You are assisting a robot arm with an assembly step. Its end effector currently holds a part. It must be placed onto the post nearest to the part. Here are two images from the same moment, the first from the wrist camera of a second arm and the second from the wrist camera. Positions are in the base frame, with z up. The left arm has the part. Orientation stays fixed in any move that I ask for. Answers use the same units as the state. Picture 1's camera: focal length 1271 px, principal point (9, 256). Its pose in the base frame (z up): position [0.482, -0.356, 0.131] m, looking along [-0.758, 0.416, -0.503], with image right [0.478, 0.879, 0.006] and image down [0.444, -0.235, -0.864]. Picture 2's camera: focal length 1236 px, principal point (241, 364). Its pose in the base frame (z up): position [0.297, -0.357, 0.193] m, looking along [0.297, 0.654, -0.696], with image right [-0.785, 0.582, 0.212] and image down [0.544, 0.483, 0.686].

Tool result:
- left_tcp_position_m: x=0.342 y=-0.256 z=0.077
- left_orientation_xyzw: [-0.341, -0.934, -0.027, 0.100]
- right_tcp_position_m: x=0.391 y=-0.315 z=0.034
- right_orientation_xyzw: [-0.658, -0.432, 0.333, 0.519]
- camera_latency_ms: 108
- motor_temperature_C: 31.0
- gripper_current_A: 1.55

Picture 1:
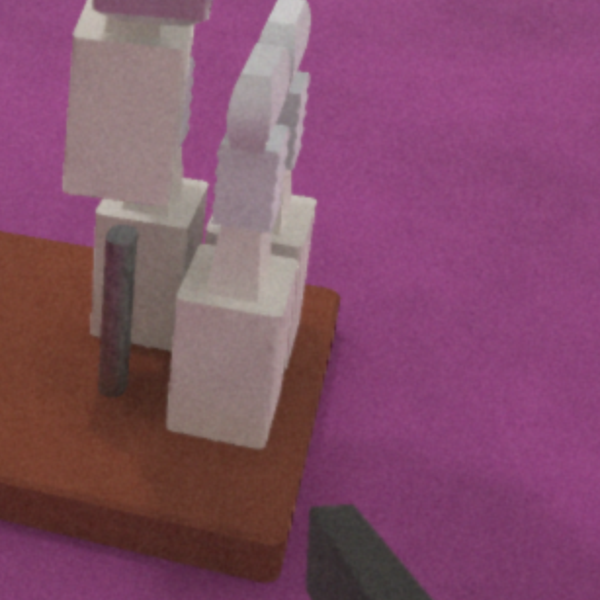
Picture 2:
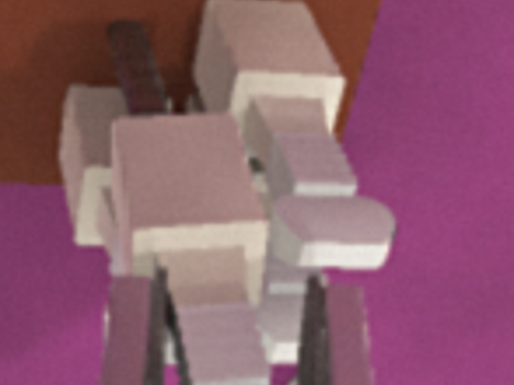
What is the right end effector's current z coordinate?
0.034 m
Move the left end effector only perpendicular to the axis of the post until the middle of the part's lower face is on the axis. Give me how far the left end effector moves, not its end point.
x=0.001 y=0.000 z=0.000
